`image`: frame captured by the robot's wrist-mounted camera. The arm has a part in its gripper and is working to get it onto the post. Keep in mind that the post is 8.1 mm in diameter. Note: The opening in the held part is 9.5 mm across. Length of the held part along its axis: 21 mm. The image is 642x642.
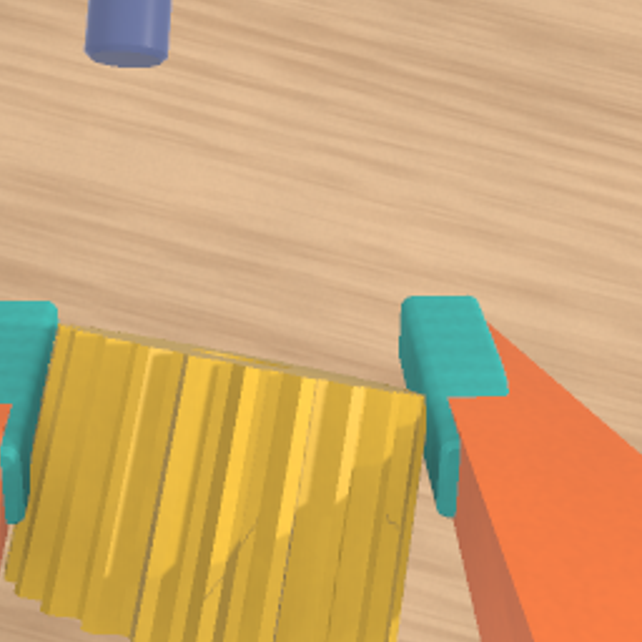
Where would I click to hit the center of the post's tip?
(125, 59)

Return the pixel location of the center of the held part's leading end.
(243, 358)

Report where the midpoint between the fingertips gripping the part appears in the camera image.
(230, 329)

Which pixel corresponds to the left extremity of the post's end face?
(89, 57)

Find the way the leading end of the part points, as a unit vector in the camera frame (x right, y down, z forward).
[0.18, -0.95, 0.23]

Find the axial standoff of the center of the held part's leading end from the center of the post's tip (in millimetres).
27

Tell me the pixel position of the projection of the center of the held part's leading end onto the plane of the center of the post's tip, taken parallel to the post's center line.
(256, 68)

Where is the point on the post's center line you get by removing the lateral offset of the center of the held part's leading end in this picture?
(103, 352)

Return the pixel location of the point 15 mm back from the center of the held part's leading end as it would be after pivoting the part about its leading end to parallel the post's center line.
(235, 535)

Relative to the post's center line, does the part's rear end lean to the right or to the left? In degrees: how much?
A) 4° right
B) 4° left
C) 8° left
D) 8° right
C

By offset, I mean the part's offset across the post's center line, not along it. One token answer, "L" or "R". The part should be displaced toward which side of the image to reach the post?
L

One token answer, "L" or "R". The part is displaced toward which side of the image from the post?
R

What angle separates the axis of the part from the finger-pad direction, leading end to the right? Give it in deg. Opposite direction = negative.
+11
